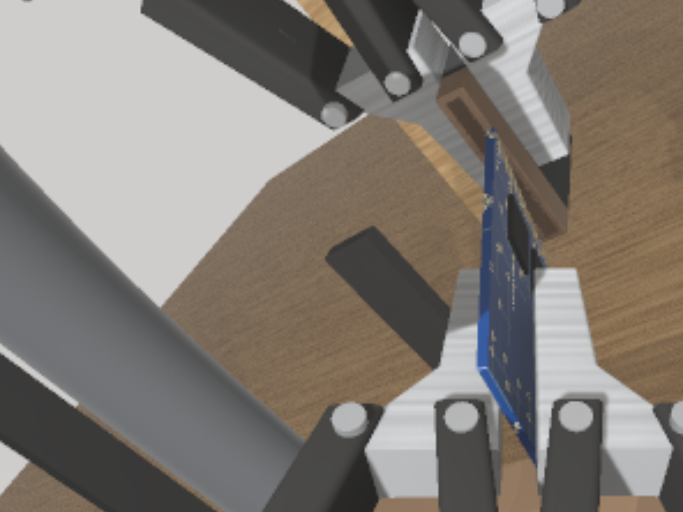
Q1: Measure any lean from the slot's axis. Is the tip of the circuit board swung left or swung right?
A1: It's swung left.

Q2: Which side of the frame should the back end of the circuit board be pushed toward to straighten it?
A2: Left

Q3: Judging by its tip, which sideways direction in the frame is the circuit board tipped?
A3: Left

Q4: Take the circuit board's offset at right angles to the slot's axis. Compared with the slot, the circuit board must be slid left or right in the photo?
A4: Left

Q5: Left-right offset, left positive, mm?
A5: -3.1 mm

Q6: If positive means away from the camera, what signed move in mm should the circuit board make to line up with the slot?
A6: -5.3 mm

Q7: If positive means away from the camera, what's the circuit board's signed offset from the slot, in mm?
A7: +5.3 mm

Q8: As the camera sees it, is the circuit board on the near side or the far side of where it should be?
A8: the far side

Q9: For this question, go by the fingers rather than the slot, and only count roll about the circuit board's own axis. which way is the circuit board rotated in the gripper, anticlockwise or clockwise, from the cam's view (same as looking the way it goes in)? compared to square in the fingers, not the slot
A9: anticlockwise

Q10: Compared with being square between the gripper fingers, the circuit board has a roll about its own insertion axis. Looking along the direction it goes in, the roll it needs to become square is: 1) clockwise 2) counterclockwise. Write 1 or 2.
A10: 1

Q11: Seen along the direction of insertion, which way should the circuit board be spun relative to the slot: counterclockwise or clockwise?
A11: It should be spun counterclockwise.

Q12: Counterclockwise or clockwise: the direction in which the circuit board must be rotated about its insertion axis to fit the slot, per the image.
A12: counterclockwise

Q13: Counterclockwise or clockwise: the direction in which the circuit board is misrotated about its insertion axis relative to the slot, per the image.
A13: clockwise
